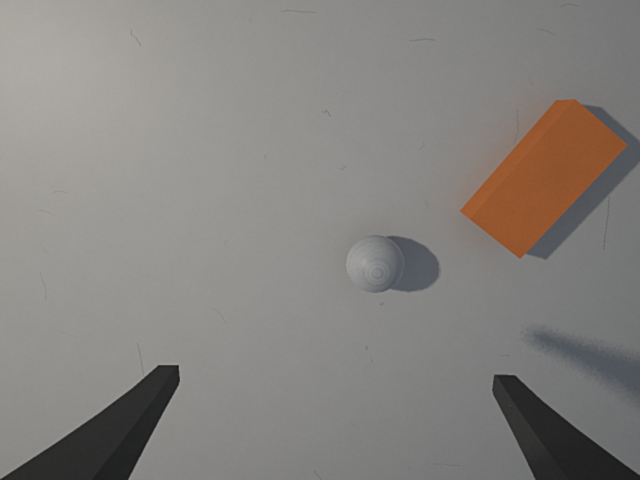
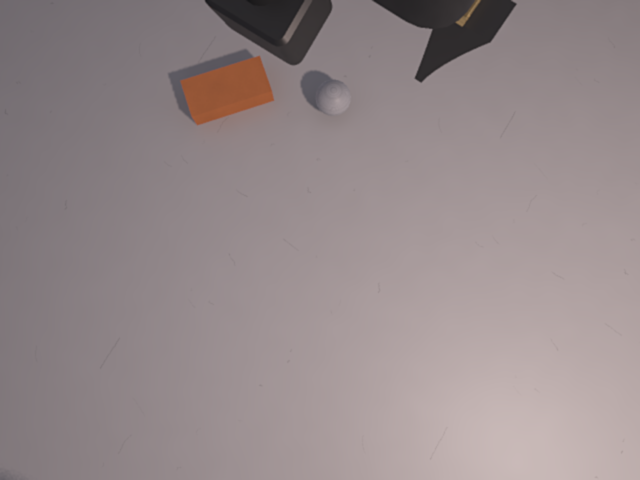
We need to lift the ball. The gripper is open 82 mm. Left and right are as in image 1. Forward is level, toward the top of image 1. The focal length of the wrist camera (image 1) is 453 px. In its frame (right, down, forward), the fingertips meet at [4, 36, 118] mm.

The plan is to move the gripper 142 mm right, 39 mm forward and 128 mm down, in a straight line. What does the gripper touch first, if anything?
The block
